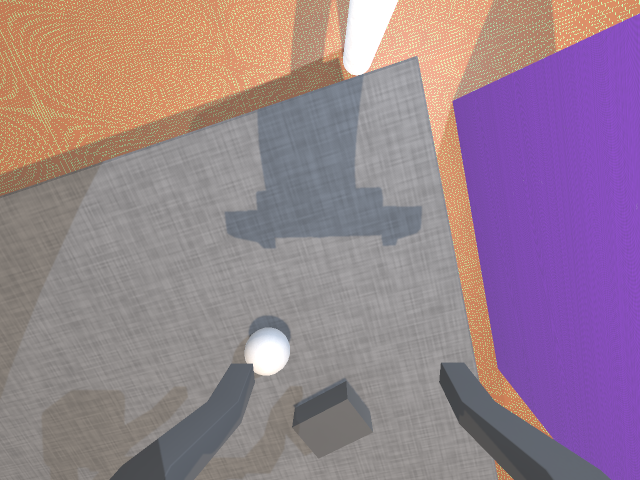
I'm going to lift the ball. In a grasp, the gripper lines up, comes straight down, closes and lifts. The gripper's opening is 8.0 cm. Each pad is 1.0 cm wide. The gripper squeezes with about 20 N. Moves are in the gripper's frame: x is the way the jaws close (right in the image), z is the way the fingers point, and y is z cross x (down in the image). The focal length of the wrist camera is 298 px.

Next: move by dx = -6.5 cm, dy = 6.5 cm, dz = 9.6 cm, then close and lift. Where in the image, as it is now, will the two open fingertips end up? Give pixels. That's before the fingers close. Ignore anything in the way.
(212, 357) and (310, 357)

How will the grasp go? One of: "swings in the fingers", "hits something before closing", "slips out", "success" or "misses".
success

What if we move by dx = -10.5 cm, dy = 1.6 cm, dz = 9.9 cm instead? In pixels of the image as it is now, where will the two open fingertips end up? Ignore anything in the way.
(155, 302) and (256, 301)

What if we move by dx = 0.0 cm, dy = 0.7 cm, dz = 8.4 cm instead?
(284, 299) and (397, 298)

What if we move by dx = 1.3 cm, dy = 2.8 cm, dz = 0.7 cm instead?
(289, 412) and (458, 412)

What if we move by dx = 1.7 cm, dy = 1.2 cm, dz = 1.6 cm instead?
(297, 371) and (461, 371)
